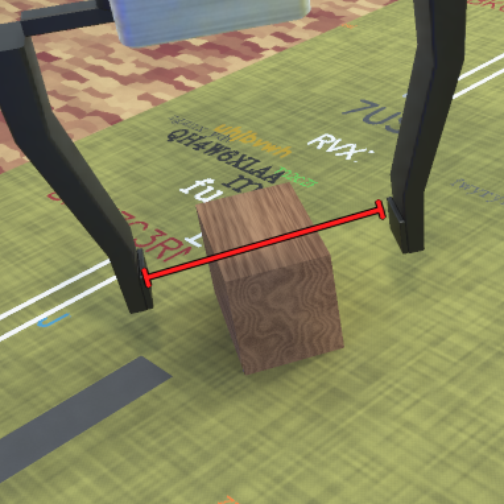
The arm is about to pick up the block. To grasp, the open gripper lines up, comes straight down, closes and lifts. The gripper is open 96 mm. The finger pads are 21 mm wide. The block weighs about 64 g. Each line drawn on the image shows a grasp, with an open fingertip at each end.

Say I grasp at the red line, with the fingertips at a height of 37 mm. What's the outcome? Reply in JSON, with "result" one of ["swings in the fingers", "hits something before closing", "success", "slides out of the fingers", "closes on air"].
{"result": "success"}
